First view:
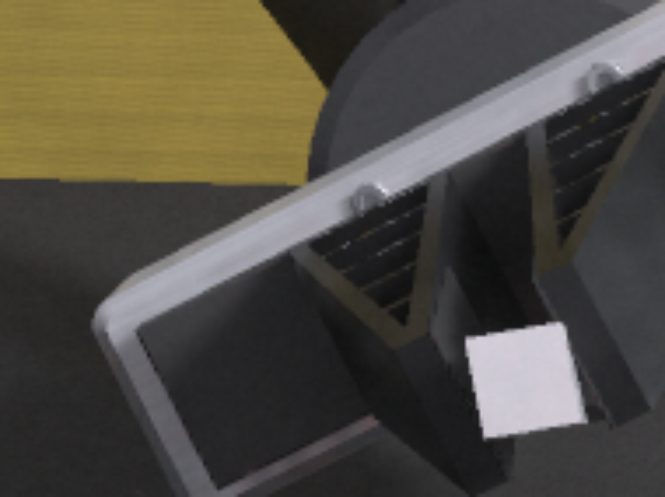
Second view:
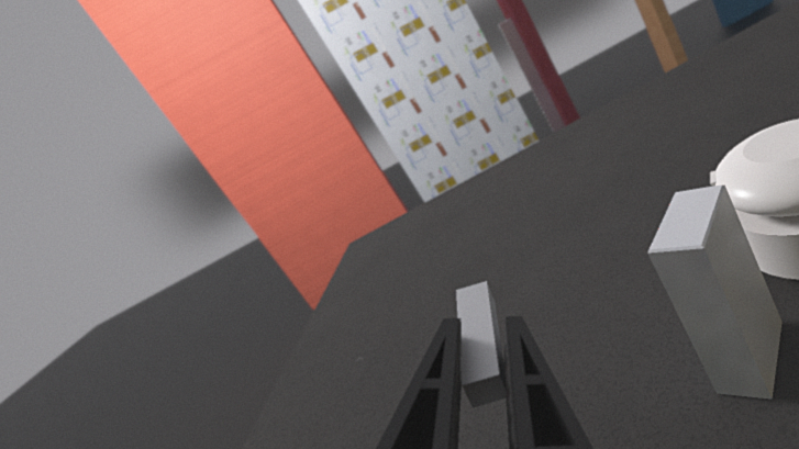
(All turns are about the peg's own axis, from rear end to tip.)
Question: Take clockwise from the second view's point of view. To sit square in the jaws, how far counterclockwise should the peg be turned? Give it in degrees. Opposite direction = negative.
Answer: -16

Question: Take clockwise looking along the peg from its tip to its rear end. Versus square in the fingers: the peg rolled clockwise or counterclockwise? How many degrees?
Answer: clockwise, 16°

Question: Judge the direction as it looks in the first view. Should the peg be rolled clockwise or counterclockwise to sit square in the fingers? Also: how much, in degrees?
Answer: counterclockwise, 16°

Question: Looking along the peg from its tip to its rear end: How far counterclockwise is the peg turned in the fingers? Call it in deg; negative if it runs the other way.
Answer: -16
